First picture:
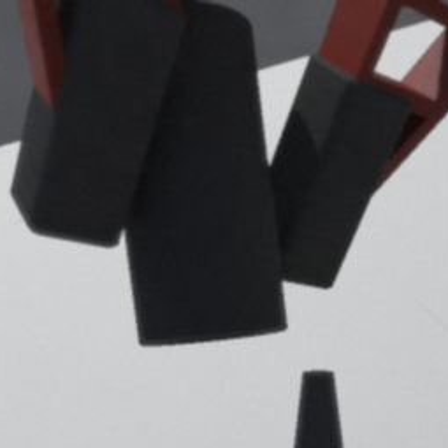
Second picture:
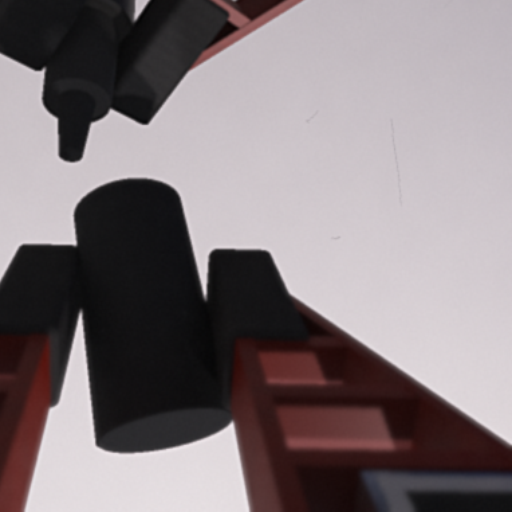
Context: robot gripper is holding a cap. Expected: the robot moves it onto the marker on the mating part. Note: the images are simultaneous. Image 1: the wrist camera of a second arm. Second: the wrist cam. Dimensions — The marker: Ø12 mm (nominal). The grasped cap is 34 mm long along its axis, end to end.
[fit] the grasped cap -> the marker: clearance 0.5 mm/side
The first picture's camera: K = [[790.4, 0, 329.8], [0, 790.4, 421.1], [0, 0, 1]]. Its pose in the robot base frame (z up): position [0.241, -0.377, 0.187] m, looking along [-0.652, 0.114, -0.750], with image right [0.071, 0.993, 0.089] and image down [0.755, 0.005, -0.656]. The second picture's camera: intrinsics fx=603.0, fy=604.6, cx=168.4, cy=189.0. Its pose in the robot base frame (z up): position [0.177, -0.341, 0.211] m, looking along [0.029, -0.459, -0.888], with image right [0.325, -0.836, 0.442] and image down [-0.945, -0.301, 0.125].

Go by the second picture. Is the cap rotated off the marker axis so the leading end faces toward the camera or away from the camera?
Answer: away

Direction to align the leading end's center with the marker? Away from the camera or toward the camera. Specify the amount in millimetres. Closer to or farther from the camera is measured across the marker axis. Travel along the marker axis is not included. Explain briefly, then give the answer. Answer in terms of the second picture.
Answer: The second picture: leading end at [127, 210], marker at [70, 155]
The first picture: leading end at [214, 338], marker at [318, 372]
Let g be the gap along the axis, d the offset away from the second picture's camera, and s the offset to the right in the second picture
s ≈ 9.3 mm
In the second picture it looks 7.4 mm out along the axis: 0.81 g + 0.58 d - 0.04 s = 7.4
In the first picture it looks 3.9 mm out along the axis: 0.99 g - 0.13 d + 0.08 s = 3.9
Solving: g = 4.2 mm, d = 7.6 mm
So: toward, 7.6 mm

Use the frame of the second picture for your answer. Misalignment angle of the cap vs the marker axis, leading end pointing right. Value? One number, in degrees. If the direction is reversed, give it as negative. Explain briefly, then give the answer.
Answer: Leading end at [127, 210]
30 mm back along its center line: [161, 402]
If it were straight, that would be at [118, 410]
The difference has a component of 41.5 px right
At about 7.76 px/mm, that's 41.5 / 7.76 = 5.3 mm
Its tail end leans asin(5.3 / 30) = 10° that way, so its leading end points left
So: -10
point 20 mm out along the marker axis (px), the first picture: [317, 198]
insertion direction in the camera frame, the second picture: [0.01, -0.84, 0.54]
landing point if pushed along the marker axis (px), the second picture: [128, 187]
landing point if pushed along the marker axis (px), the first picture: [214, 375]
